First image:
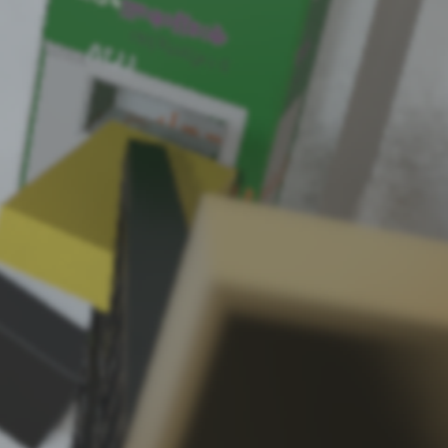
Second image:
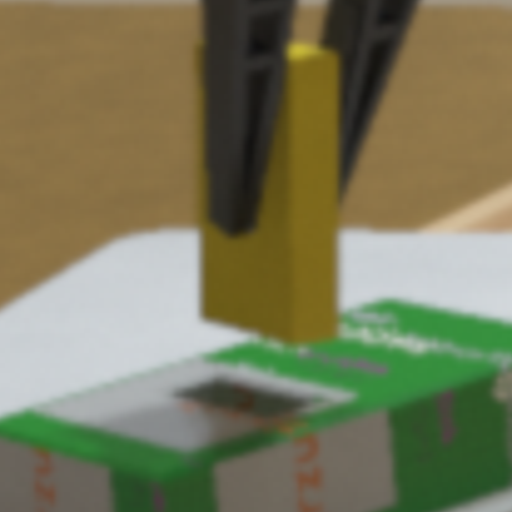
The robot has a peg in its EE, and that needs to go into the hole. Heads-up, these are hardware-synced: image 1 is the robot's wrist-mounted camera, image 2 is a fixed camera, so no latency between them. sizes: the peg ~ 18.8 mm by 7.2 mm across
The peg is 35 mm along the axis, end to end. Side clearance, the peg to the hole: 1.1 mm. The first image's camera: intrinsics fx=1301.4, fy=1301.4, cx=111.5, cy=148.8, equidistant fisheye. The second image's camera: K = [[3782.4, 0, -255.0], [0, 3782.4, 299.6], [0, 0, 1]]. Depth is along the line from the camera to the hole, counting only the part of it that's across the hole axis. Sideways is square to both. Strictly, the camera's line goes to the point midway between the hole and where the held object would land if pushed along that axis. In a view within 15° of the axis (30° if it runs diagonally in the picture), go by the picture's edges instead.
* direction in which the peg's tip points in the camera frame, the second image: [0.04, 0.98, 0.21]
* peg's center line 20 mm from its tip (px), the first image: (113, 217)
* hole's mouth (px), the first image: (150, 130)
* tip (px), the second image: (268, 329)
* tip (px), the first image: (166, 167)
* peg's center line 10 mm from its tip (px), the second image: (267, 249)
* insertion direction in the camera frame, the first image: [0.40, -0.37, 0.84]
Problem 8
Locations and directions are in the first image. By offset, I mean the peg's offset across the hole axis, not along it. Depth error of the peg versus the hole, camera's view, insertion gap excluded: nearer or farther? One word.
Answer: nearer
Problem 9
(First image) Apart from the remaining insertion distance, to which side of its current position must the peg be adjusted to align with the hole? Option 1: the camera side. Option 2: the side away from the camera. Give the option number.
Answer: 2
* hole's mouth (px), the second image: (241, 394)
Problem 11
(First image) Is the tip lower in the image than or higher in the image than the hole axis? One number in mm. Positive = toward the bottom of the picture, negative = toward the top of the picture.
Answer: +5
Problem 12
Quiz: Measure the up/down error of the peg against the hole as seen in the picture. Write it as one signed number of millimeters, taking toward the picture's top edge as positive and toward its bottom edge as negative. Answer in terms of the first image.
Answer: -5 mm
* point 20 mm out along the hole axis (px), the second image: (226, 239)
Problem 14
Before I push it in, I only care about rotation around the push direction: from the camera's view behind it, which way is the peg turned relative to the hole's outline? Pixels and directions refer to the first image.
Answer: Clockwise
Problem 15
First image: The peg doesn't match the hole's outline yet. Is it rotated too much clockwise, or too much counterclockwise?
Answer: It's rotated too much clockwise.
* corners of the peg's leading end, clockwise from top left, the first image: (111, 119), (236, 169), (221, 215), (98, 164)
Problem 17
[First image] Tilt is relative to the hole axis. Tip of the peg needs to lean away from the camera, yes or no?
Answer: No
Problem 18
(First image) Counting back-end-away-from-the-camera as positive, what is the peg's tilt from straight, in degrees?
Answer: -4.8 degrees
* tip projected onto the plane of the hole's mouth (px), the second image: (275, 401)
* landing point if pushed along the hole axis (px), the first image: (190, 142)
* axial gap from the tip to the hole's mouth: 9 mm
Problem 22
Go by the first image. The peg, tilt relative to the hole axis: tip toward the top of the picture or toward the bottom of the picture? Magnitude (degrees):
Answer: down, 1.4°
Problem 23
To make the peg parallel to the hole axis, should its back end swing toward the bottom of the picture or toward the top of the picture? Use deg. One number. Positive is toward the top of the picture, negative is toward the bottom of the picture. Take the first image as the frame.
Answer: -1.4
